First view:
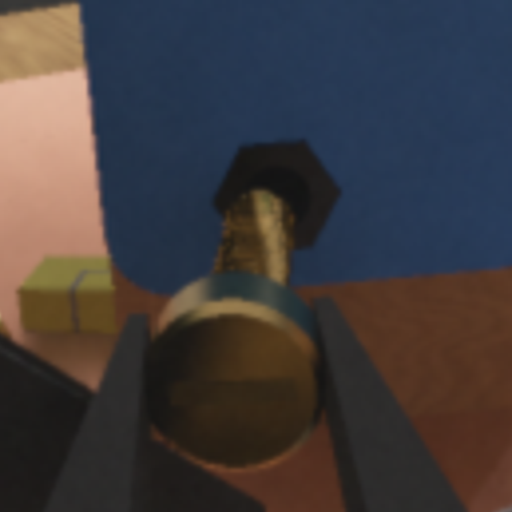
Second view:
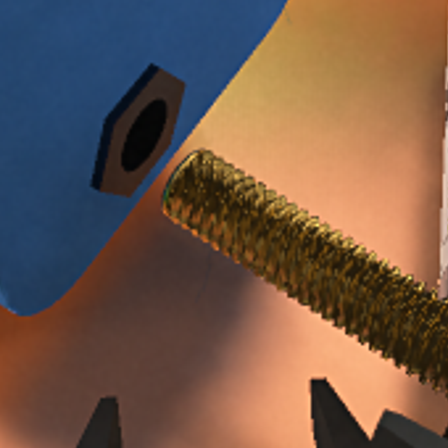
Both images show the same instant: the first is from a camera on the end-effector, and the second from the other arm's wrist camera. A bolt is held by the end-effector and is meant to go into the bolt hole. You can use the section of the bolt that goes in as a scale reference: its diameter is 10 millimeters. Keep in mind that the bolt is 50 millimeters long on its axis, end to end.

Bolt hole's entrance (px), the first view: (276, 198)
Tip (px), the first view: (260, 223)
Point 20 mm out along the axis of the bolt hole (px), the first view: (288, 254)
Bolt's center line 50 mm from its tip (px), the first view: (233, 389)
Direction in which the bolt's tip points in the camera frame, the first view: [0.06, -0.18, 0.98]
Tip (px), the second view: (185, 181)
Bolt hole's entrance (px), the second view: (144, 135)
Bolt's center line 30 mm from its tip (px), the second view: (390, 312)
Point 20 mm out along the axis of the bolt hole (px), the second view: (280, 205)
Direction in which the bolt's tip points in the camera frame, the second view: [-0.79, -0.48, 0.38]
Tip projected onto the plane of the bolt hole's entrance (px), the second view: (131, 153)
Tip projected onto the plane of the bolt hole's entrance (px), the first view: (256, 201)
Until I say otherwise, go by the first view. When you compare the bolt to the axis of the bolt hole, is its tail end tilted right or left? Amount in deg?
Left, 6.1 degrees
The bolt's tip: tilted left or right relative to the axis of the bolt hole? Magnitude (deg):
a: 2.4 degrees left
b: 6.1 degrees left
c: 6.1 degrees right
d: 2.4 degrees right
c
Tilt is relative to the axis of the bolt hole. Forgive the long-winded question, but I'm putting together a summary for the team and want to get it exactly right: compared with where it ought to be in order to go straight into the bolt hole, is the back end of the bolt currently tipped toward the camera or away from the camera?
Toward
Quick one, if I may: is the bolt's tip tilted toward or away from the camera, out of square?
Away
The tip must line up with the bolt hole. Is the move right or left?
Right
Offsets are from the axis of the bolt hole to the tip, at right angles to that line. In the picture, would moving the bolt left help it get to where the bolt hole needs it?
No
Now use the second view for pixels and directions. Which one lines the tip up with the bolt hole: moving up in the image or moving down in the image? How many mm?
Up, 2.8 mm
